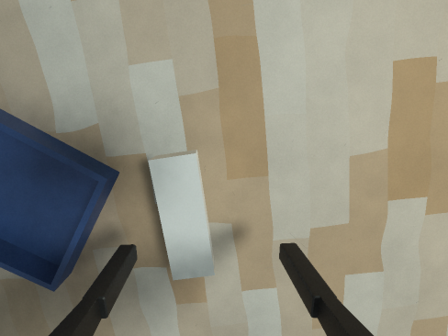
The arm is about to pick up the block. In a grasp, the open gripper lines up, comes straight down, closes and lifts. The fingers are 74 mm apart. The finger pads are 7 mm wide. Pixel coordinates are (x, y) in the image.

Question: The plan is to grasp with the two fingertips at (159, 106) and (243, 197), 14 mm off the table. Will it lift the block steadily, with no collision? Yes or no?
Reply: No
